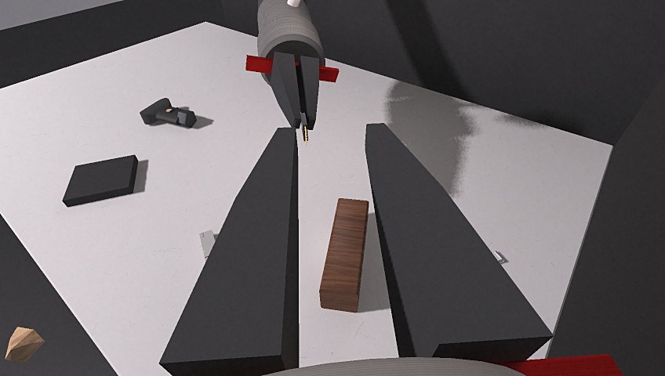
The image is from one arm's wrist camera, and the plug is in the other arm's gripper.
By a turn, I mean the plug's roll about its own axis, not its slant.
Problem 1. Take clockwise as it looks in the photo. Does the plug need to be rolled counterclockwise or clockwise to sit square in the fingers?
Clockwise
